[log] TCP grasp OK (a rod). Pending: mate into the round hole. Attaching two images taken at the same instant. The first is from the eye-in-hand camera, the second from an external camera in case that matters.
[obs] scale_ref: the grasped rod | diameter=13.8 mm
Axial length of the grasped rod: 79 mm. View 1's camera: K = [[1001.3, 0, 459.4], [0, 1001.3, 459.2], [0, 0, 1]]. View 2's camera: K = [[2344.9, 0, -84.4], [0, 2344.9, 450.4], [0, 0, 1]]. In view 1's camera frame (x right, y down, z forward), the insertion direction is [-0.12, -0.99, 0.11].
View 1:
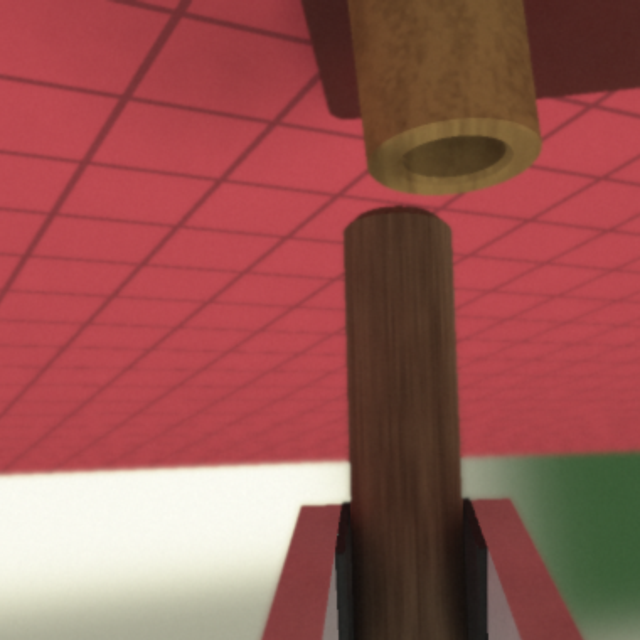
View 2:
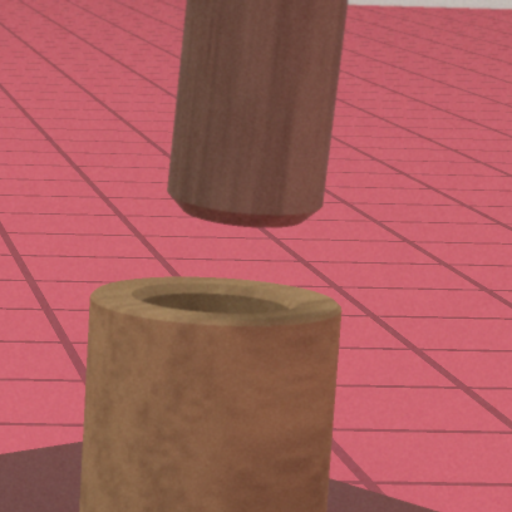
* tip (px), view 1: [397, 222]
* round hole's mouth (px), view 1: [455, 161]
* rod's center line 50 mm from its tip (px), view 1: [410, 619]
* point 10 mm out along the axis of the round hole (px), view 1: [464, 233]
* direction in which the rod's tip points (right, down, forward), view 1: [-0.04, -0.99, 0.13]
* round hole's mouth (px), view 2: [215, 297]
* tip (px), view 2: [242, 213]
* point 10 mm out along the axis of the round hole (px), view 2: [222, 192]
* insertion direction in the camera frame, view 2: [-0.03, 0.97, 0.24]
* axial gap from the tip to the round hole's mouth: 9.5 mm
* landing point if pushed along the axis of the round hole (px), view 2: [235, 318]
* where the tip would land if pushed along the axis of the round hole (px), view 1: [388, 151]

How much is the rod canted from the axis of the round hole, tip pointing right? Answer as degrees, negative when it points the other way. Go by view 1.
+5

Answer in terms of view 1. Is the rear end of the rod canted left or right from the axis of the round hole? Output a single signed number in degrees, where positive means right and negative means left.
-5

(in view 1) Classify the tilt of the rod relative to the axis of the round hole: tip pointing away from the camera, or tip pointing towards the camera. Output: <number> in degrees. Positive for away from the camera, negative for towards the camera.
+1

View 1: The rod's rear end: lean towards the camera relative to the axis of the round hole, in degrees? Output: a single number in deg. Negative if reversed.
+1

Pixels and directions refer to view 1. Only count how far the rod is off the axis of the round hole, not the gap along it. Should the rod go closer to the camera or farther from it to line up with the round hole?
Farther

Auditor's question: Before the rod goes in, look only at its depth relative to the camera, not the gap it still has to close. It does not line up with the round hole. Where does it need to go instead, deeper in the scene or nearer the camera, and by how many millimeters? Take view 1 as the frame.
Deeper in the scene, 5.9 mm

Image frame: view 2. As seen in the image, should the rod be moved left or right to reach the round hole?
Left
